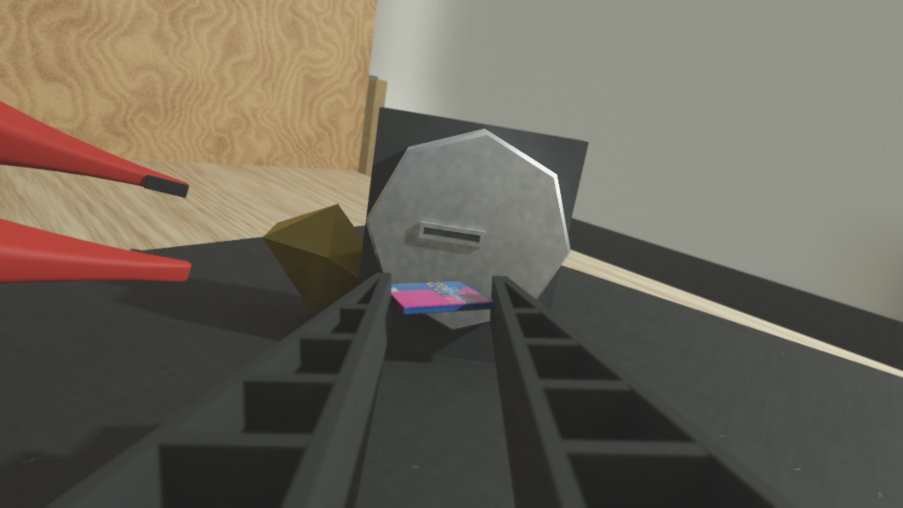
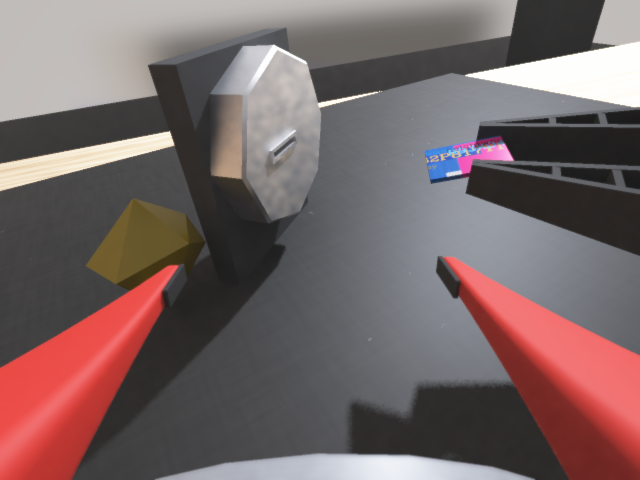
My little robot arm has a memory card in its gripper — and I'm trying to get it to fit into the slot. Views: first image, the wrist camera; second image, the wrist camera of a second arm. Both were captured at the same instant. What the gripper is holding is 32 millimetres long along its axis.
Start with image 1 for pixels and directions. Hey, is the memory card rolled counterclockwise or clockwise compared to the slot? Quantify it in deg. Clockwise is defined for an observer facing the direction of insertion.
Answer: 7 degrees counterclockwise
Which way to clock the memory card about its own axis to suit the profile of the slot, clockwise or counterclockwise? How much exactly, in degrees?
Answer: 7 degrees clockwise
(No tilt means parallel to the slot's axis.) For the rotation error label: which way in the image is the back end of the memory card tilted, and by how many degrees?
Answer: Right, 16°
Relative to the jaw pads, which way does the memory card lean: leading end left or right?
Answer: Left
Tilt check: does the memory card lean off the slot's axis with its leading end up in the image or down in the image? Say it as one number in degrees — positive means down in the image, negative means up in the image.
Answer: 8
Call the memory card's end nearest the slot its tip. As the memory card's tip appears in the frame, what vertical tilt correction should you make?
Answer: Tip tilted up
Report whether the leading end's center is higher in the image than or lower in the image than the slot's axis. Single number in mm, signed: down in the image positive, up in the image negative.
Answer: -2.2
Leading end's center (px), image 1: (420, 286)
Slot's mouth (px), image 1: (451, 234)
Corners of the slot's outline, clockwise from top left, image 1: (424, 226), (480, 235), (479, 242), (423, 234)
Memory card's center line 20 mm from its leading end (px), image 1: (437, 298)
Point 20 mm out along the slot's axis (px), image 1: (452, 246)
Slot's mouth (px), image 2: (285, 146)
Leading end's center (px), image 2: (427, 166)
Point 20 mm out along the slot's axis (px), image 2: (320, 149)
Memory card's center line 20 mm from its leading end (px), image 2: (476, 157)
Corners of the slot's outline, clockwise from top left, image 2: (273, 153), (295, 134), (296, 140), (274, 159)
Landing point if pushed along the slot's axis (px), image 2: (275, 154)
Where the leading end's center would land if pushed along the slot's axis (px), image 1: (427, 230)
